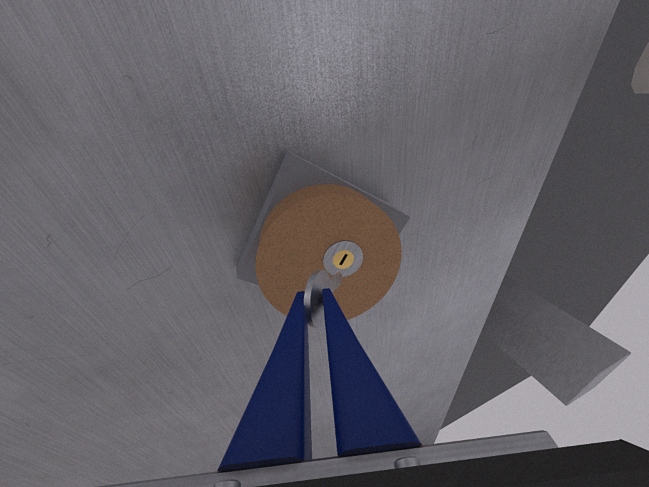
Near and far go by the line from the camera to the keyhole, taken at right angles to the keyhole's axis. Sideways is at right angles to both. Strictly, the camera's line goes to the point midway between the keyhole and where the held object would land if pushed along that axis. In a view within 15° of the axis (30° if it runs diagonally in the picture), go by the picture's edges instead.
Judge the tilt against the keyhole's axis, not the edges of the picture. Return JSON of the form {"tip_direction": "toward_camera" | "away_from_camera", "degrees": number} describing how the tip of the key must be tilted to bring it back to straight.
{"tip_direction": "toward_camera", "degrees": 27}

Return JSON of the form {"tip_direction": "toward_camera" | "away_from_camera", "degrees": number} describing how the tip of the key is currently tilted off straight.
{"tip_direction": "away_from_camera", "degrees": 27}

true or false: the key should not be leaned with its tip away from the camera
true

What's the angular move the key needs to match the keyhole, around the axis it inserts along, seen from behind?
33 degrees clockwise

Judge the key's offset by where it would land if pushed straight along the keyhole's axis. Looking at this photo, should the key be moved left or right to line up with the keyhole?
It should be moved right.

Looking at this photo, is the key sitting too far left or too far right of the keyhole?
It's sitting too far left.

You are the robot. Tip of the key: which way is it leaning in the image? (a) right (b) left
a
